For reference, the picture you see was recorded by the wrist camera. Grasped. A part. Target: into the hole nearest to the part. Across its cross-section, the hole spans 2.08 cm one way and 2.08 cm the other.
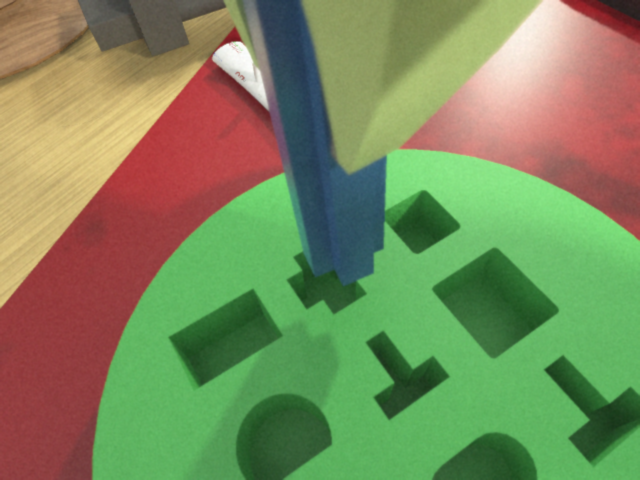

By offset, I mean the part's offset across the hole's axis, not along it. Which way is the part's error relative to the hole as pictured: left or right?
Right
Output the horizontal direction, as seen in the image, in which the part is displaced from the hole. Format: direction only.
right
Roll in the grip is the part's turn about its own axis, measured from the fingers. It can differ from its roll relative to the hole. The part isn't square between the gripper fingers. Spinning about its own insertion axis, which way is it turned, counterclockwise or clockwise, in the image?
clockwise
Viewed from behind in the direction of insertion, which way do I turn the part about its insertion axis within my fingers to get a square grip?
Anticlockwise
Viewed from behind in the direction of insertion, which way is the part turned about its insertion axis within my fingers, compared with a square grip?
Clockwise
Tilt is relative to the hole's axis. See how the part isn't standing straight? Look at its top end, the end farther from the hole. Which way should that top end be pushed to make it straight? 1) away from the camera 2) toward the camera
2
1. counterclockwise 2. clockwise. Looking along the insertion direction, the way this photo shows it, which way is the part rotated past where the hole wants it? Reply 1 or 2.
2
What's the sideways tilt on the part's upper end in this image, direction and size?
Left, 3°
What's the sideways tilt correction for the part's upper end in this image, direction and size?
Right, 3°
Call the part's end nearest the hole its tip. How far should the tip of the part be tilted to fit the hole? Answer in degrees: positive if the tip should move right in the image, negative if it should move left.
-3°
